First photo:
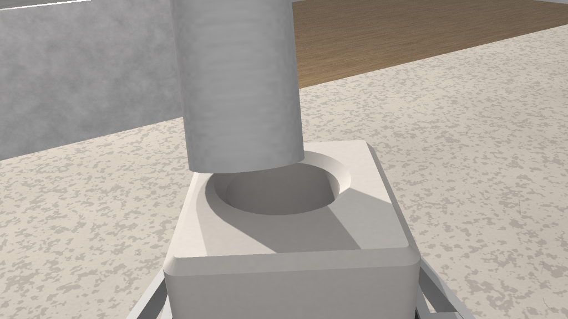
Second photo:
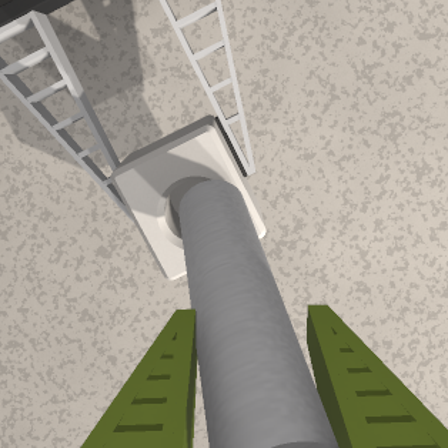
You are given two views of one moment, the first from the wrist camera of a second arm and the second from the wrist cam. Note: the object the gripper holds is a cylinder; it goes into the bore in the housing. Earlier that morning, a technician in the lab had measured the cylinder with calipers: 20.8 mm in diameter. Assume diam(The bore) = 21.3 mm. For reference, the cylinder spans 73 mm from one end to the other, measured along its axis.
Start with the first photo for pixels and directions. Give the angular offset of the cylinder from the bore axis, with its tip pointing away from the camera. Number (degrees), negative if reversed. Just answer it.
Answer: -17.9

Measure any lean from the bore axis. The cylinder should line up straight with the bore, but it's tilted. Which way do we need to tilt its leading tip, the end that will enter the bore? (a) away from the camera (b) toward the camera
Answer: a

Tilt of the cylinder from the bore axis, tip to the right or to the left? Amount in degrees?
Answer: right, 1.3 deg

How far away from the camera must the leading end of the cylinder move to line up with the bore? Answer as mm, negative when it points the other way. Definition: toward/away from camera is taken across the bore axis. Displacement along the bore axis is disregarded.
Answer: 0.3
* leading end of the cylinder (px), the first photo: [247, 162]
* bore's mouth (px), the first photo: [282, 178]
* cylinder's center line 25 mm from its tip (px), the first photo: [233, 20]
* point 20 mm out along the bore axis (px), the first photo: [276, 72]
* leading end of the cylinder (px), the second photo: [212, 208]
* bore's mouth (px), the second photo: [196, 214]
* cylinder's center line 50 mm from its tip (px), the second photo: [248, 353]
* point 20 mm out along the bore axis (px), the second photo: [191, 241]
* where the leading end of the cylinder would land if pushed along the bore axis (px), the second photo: [212, 204]
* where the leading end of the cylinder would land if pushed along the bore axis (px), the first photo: [248, 181]

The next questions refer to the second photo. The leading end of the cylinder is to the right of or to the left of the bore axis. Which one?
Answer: right
